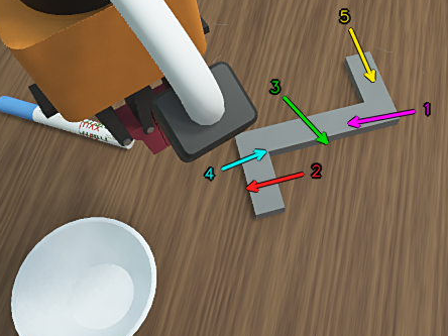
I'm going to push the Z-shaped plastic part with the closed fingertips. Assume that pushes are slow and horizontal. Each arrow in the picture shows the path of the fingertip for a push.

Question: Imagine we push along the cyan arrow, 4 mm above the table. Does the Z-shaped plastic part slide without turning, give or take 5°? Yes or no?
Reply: Yes
